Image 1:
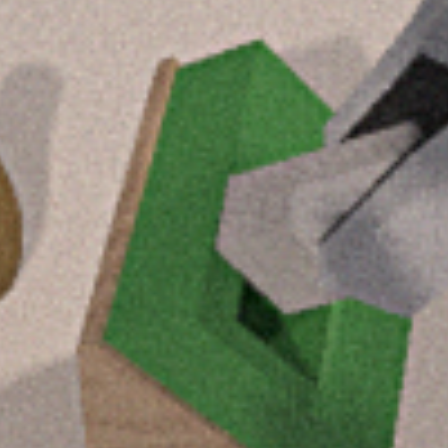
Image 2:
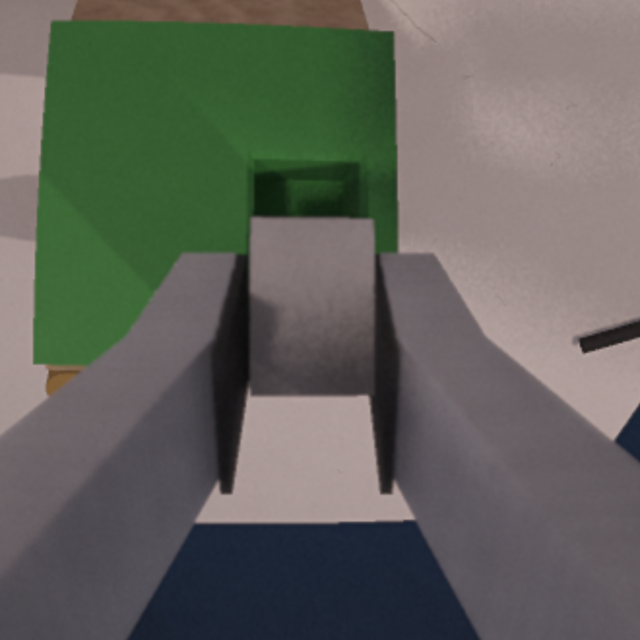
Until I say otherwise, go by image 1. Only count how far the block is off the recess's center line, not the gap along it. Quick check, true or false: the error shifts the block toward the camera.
True
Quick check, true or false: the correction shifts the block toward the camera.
False
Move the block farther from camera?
Yes
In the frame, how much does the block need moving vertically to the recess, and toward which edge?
11.7 mm, toward the bottom edge
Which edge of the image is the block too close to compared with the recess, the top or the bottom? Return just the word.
top
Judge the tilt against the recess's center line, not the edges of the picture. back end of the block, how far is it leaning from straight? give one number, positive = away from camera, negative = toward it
+4°
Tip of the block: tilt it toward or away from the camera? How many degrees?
Away, 4°
